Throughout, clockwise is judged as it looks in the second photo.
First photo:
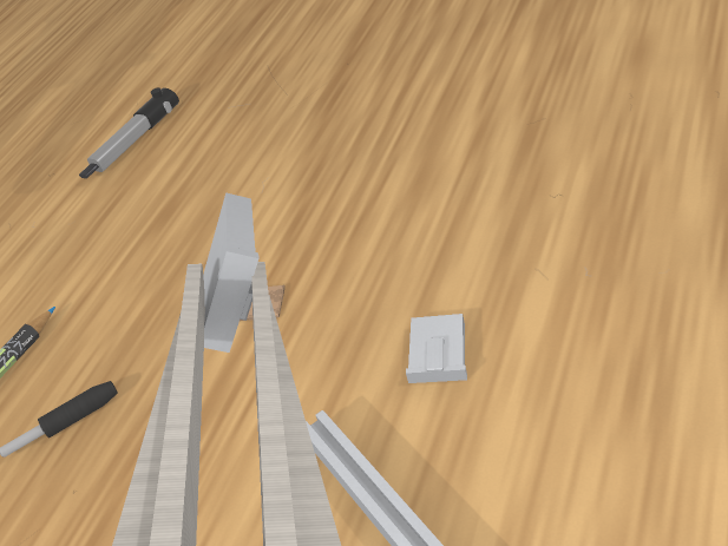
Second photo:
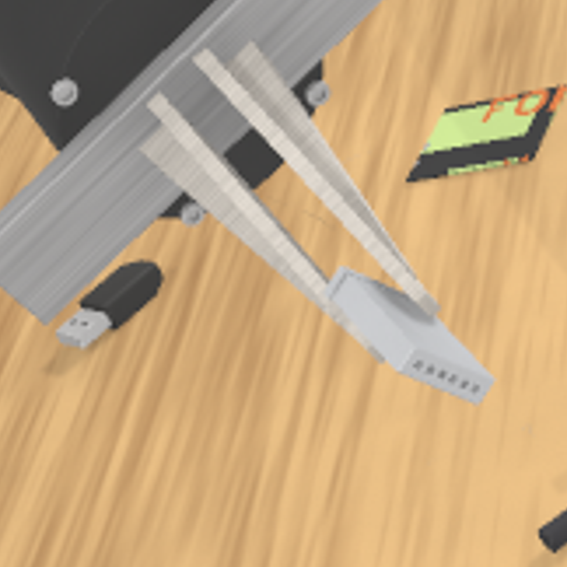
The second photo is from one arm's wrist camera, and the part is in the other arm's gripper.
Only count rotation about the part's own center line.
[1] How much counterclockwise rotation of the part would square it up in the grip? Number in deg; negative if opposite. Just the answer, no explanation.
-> -17
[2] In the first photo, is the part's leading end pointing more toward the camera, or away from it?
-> away
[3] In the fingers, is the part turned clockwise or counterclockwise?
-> counterclockwise
